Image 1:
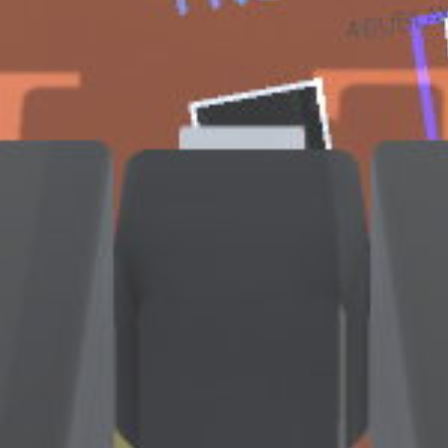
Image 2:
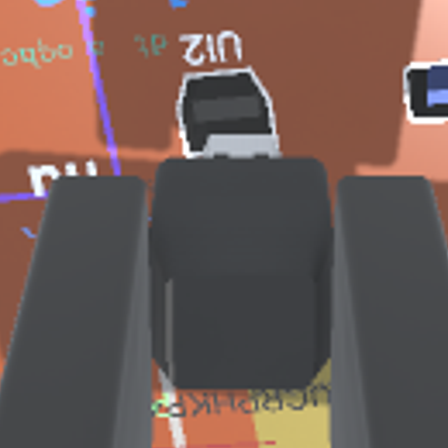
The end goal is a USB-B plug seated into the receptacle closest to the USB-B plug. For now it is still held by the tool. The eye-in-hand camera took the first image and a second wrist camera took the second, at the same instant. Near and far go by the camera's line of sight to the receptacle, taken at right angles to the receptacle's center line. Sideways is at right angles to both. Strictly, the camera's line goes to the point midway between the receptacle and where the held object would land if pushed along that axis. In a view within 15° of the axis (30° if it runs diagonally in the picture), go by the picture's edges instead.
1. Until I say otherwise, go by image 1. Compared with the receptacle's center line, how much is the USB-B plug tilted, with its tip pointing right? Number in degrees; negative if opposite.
8.2

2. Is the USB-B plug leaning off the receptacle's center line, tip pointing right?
Yes

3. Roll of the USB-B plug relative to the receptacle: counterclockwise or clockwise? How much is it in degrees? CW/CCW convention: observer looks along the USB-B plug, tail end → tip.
8.8 degrees clockwise

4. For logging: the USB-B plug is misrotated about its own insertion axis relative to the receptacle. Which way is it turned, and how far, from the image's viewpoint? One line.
clockwise 8.8 degrees

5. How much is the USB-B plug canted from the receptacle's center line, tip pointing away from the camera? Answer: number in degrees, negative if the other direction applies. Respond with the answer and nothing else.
-1.0

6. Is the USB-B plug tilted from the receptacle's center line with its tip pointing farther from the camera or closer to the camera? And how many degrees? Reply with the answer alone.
1.0 degrees closer

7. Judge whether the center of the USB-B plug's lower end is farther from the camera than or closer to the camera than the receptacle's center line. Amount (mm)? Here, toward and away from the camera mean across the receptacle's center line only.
2.0 mm closer

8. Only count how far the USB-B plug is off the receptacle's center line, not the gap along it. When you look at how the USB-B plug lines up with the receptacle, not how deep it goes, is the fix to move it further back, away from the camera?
Yes
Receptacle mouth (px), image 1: (264, 150)
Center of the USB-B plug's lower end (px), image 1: (241, 179)
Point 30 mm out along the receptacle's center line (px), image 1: (331, 281)
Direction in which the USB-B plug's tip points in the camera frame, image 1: [0.00, -0.16, 0.99]
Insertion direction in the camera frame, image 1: [-0.12, -0.09, 0.99]
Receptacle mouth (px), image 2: (224, 112)
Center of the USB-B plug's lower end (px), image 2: (241, 171)
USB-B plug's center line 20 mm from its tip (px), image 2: (241, 265)
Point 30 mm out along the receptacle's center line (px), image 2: (177, 265)
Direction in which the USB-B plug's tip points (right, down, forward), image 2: [0.00, -0.47, 0.88]
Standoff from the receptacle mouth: 10.6 mm
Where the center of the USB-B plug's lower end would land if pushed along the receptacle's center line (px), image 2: (254, 122)
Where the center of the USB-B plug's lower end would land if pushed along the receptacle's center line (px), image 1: (223, 139)

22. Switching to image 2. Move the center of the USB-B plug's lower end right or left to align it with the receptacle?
Left

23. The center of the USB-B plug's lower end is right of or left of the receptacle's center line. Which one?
Right
